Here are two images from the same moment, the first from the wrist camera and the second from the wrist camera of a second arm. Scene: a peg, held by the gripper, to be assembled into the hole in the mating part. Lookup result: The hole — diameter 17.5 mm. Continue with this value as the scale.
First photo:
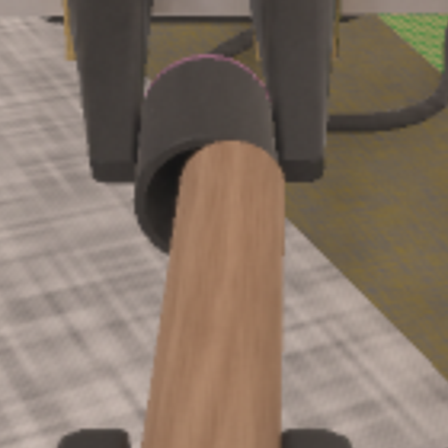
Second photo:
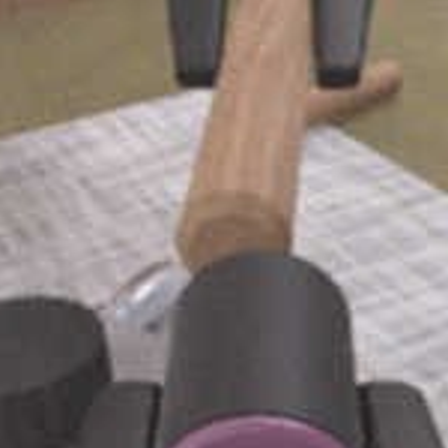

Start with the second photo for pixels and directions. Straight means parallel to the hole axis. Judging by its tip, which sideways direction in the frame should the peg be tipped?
Right
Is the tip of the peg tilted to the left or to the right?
The tip is tilted to the left.
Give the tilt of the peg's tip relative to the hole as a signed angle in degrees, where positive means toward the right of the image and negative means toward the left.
-3°
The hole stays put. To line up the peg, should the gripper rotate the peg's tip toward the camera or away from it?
Rotate the tip 2° away from the camera.
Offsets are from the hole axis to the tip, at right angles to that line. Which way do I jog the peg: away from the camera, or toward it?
away
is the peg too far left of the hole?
yes
